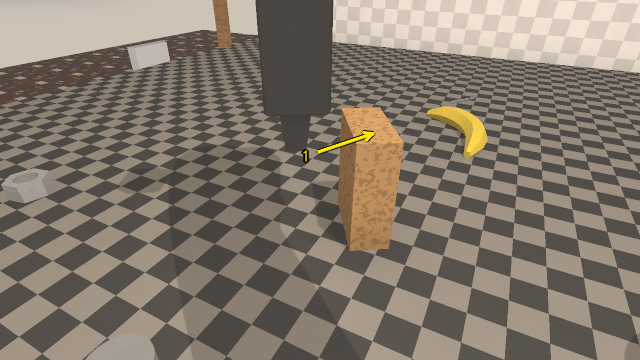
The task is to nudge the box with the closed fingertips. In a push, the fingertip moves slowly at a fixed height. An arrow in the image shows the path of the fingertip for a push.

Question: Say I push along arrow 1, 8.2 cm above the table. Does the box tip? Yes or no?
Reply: Yes
